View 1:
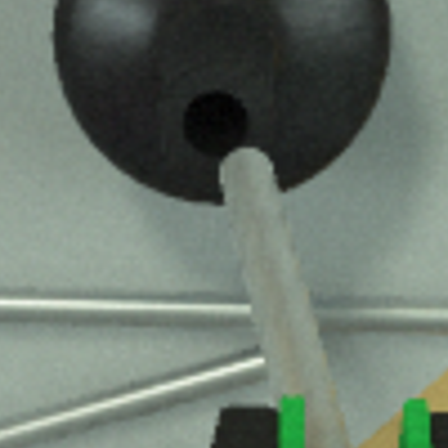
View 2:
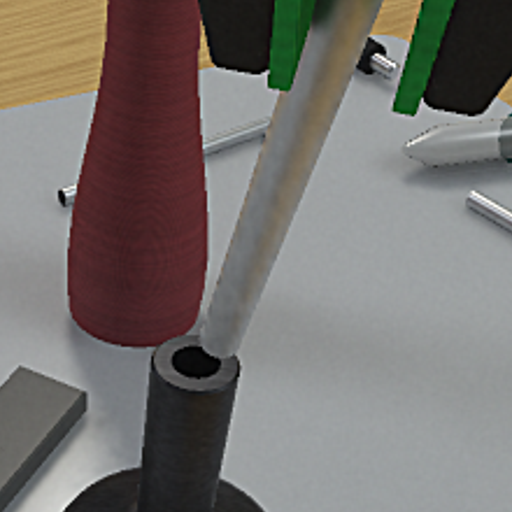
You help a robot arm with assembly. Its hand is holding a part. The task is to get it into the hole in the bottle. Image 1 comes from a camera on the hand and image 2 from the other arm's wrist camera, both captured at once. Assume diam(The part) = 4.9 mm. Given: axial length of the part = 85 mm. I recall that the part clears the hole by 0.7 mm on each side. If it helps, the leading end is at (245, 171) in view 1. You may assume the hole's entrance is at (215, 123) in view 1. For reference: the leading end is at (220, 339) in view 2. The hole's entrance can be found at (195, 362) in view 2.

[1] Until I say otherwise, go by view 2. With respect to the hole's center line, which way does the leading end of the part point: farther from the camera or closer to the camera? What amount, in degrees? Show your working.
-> If it were straight, the part would be seen about 52° from end-on
It's seen about 35° from end-on
Its tail end leans 52 - 35 = 17° closer to the camera, so its leading end points farther from the camera
Answer: Farther, 17 deg
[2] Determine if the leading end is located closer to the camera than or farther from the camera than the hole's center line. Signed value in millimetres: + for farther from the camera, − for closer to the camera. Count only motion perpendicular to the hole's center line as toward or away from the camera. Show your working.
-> View 2: leading end at (220, 339), hole at (195, 362)
View 1: leading end at (245, 171), hole at (215, 123)
Let g be the gap along the axis, d the offset away from view 2's camera, and s the offset to the right in view 2
s ≈ 2.5 mm
In view 2 it looks 2.9 mm out along the axis: 0.77 g + 0.64 d - 0.01 s = 2.9
In view 1 it looks 4.1 mm out along the axis: 0.23 g - 0.95 d - 0.18 s = 4.1
Solving: g = 6.5 mm, d = -3.2 mm
Answer: -3.2
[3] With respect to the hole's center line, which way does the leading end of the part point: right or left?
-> Left
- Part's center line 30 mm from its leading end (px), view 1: (296, 367)
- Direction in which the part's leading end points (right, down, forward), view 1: [-0.11, -0.65, 0.75]
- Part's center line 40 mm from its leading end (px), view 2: (329, 46)
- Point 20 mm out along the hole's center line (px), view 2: (216, 218)
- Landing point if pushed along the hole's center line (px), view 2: (213, 381)
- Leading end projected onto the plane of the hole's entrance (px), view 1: (245, 153)
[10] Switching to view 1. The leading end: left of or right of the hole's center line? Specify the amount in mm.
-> Right, 2.9 mm
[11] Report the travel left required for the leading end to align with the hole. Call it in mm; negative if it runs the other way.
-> 2.9
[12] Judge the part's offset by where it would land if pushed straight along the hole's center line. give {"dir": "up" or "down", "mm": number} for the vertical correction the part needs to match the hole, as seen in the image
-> {"dir": "up", "mm": 2.9}
